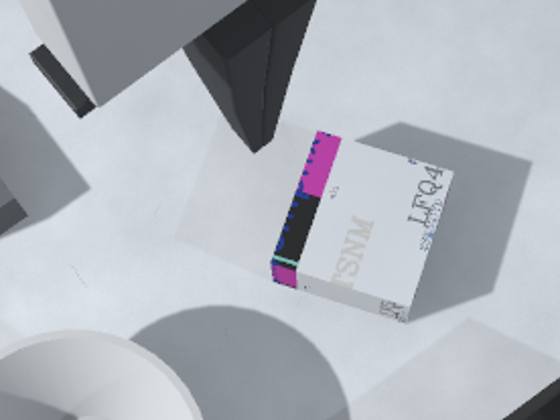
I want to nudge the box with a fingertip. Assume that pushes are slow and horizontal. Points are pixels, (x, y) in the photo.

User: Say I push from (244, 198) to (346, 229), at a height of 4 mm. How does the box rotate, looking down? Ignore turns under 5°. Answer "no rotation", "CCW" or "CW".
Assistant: no rotation
